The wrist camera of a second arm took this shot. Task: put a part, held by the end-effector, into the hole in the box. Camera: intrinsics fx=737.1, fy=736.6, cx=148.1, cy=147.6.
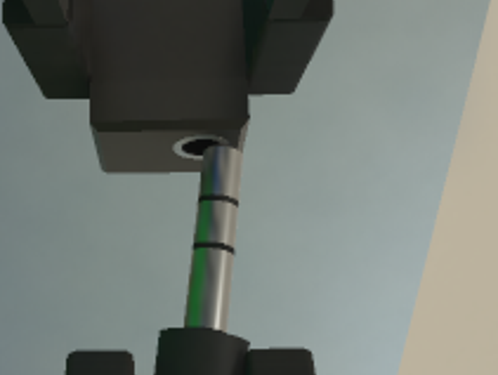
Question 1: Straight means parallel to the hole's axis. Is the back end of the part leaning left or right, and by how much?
Left, 8°
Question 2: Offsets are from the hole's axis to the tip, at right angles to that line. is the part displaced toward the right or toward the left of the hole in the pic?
toward the right
